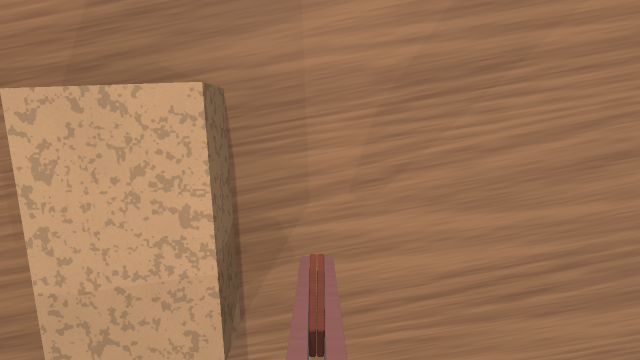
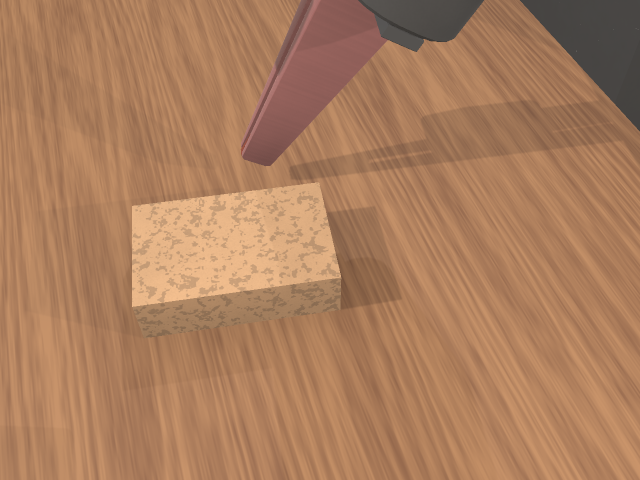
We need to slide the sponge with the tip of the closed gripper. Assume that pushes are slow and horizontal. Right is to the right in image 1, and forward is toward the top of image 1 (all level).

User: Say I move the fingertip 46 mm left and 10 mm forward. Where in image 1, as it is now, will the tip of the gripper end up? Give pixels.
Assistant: [182, 241]

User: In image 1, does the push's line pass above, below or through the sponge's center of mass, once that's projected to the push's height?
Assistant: Through it

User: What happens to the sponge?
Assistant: It slides along with almost no turn.
